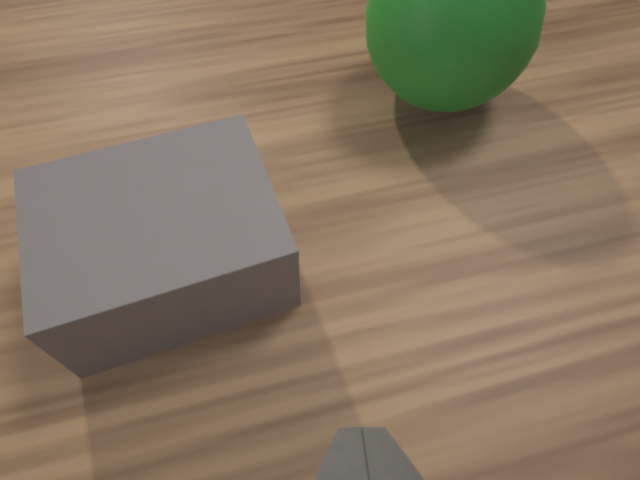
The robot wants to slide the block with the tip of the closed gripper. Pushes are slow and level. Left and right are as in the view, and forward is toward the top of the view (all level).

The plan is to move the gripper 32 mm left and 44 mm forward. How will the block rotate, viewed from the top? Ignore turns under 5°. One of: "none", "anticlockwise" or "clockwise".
anticlockwise
